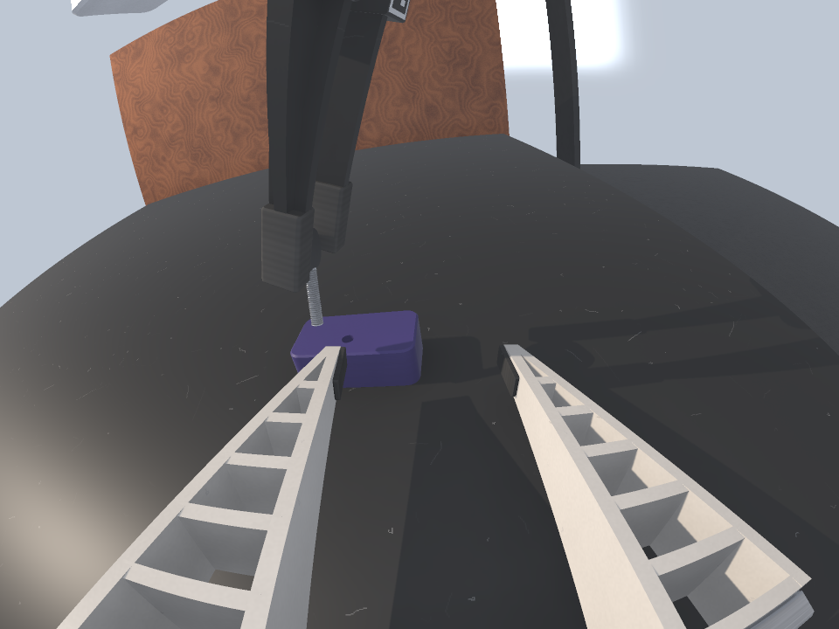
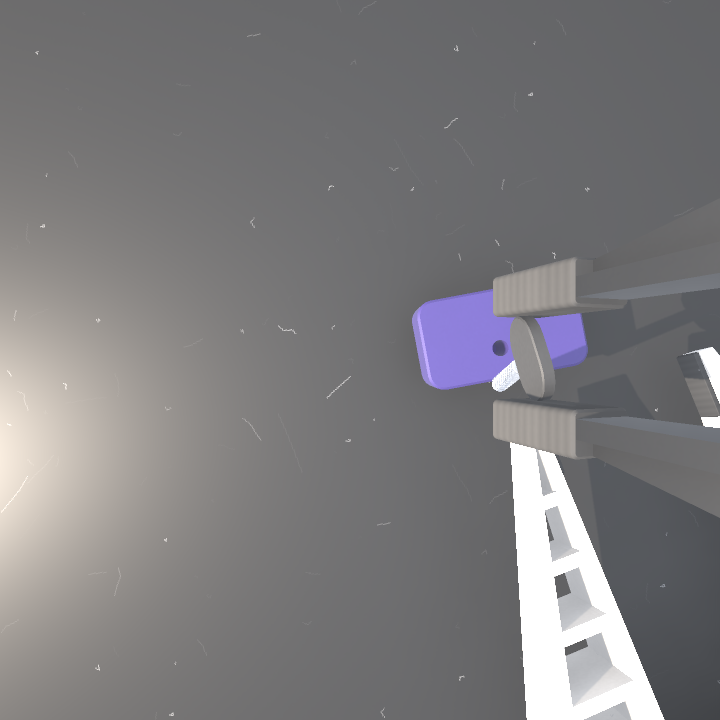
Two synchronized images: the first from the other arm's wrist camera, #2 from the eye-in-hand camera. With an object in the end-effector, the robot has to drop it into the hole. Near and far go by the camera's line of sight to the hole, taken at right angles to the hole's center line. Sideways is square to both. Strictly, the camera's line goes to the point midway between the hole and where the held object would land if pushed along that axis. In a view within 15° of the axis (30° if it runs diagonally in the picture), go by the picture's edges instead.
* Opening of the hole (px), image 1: [347, 338]
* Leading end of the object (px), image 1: [317, 324]
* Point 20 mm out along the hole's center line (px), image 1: [334, 288]
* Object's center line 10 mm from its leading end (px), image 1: [313, 293]
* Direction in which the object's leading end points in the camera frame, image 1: [0.06, 0.95, 0.30]
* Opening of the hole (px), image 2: [500, 348]
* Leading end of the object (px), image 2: [499, 384]
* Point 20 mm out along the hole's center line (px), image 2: [524, 346]
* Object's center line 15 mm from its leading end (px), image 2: [517, 368]
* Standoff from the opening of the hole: 12.3 mm
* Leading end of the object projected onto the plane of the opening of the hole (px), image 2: [486, 381]
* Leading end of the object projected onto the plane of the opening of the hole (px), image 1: [327, 354]

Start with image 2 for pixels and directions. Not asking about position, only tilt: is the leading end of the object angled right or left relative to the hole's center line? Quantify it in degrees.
0.1° right

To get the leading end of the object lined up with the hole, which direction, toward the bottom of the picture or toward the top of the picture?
Up

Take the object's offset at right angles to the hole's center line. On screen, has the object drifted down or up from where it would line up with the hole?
Down

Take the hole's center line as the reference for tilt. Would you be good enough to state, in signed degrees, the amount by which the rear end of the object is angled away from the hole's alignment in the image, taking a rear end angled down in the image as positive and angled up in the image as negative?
-15.6°

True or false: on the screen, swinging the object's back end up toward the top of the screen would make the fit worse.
True

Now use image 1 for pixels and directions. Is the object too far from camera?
No

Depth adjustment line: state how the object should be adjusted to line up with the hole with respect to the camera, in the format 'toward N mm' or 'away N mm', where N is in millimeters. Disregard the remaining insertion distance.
away 5.6 mm
